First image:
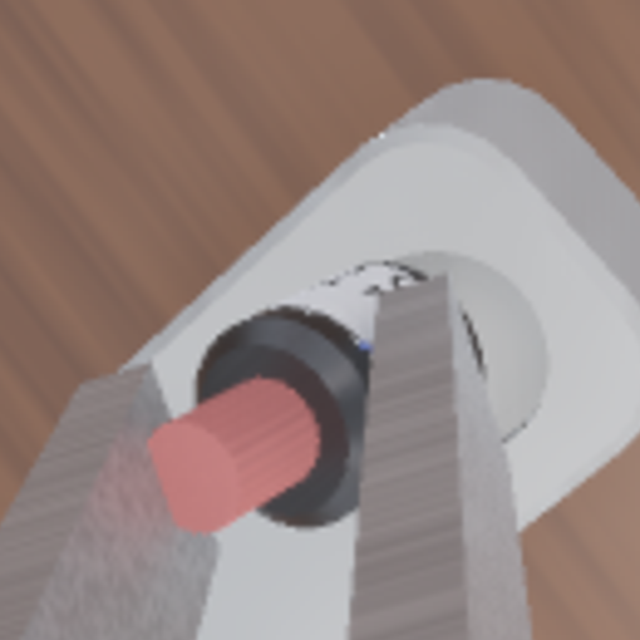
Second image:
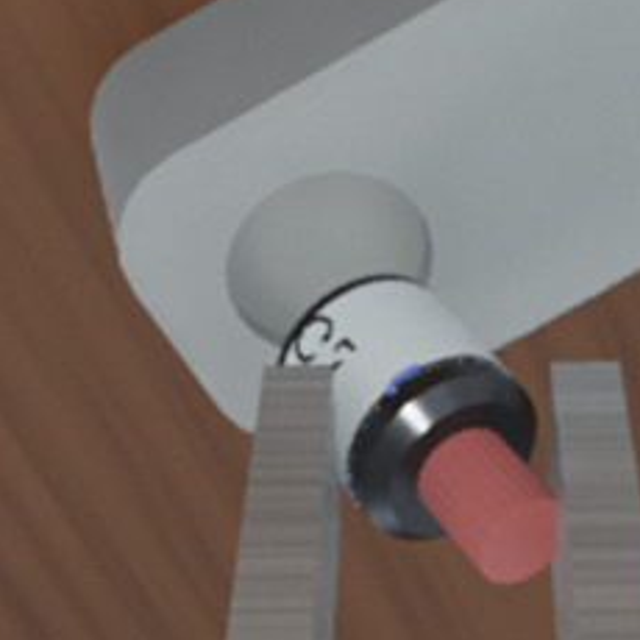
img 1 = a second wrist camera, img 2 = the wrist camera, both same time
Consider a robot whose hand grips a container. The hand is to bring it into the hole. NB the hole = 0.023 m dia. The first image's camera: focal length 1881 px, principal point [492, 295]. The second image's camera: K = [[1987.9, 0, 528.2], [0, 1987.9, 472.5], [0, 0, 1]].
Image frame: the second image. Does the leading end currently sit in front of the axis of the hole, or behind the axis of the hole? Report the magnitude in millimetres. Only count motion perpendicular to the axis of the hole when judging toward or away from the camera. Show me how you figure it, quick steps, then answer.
The second image: leading end at [352, 346], hole at [330, 266]
The first image: leading end at [405, 354], hole at [441, 357]
Let g be the gap along the axis, d the offset away from the second image's camera, and s the offset to the right in the second image
s ≈ -1.0 mm
In the second image it looks 8.8 mm out along the axis: 0.53 g + 0.85 d = 8.8
In the first image it looks 1.9 mm out along the axis: 0.38 g - 0.34 d + 0.86 s = 1.9
Solving: g = 10.6 mm, d = 3.7 mm
Final answer: behind, 3.7 mm

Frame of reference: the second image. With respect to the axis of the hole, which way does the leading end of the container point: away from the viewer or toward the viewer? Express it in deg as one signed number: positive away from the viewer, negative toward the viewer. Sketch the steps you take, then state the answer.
Leading end at [352, 346]
30 mm back along its center line: [495, 508]
If it were straight, that would be at [416, 512]
The difference has a component of 32.7 px away from the viewer
At about 8.04 px/mm, that's 32.7 / 8.04 = 4.1 mm
Its back end leans asin(4.1 / 30) = 8° that way, so its leading end points toward the viewer
Final answer: -8

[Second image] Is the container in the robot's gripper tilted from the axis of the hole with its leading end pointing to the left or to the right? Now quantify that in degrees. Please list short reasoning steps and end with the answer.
Leading end at [352, 346]
30 mm back along its center line: [495, 508]
If it were straight, that would be at [416, 512]
The difference has a component of 75.6 px to the right
At about 10.44 px/mm, that's 75.6 / 10.44 = 7.2 mm
Its back end leans asin(7.2 / 30) = 14° that way, so its leading end points to the left
Final answer: left, 14°

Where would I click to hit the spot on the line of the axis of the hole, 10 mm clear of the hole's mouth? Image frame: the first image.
[418, 387]

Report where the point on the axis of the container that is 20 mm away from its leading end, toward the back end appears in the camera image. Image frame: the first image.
[293, 418]

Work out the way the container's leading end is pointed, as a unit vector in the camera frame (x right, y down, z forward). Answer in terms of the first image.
[0.47, -0.26, 0.84]

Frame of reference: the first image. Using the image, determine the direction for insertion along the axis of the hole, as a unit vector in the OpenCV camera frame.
[0.20, -0.27, 0.94]

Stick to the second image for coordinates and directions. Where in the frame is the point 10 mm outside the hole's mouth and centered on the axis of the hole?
[349, 312]

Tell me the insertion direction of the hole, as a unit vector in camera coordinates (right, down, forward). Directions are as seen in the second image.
[-0.27, -0.57, 0.77]

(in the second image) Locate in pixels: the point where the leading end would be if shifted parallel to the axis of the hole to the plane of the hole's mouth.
[332, 295]

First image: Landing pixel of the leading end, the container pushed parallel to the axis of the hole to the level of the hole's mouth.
[430, 323]

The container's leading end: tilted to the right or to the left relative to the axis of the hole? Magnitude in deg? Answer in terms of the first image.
right, 16°

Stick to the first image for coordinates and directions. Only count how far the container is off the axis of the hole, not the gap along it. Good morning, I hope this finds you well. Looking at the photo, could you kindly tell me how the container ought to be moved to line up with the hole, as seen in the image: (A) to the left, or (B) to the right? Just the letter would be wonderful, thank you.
B

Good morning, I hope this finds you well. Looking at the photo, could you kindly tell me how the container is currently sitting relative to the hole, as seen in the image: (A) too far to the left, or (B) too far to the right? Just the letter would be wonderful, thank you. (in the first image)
A
